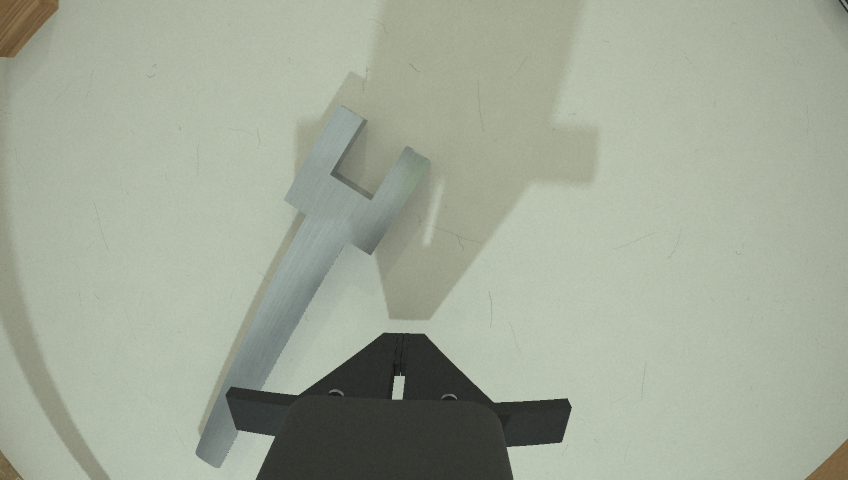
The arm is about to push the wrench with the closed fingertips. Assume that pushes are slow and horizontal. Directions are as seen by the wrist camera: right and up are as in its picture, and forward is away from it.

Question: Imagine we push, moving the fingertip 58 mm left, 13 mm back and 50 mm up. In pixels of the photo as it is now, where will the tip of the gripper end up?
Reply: (268, 227)

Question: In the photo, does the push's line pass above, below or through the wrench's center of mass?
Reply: Above it

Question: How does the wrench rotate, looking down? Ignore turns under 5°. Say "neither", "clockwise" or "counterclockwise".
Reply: counterclockwise

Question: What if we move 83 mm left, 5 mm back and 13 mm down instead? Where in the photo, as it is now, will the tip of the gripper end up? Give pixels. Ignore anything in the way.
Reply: (232, 359)

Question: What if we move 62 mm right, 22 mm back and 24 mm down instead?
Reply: (550, 401)
